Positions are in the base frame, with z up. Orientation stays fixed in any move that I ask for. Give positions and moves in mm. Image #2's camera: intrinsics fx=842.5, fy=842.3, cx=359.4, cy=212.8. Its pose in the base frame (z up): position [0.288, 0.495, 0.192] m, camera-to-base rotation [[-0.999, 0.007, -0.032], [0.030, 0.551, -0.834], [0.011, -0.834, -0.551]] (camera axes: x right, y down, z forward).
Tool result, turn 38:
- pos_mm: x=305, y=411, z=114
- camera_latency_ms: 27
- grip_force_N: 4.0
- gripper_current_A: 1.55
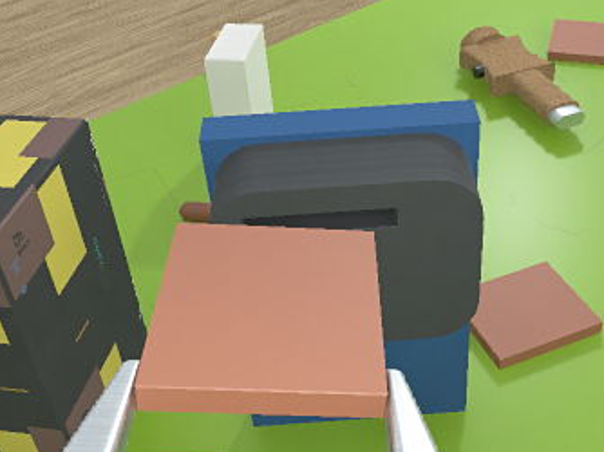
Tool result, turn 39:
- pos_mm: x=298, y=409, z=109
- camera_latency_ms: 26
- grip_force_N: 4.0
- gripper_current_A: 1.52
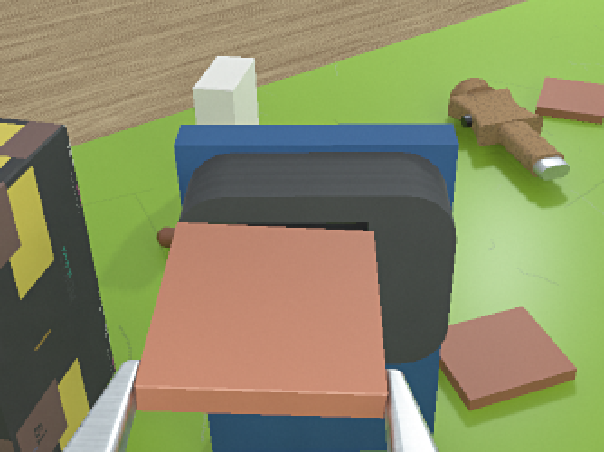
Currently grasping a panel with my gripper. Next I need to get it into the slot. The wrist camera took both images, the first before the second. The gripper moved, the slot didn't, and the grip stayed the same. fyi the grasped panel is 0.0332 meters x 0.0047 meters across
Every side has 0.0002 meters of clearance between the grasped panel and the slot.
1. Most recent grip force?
4.0 N

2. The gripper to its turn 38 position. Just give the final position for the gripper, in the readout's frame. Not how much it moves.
x=305, y=411, z=114

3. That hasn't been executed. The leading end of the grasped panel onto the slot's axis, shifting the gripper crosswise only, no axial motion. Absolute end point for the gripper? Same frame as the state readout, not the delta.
x=298, y=409, z=90

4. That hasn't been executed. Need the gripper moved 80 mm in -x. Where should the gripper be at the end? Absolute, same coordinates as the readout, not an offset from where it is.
x=218, y=409, z=109
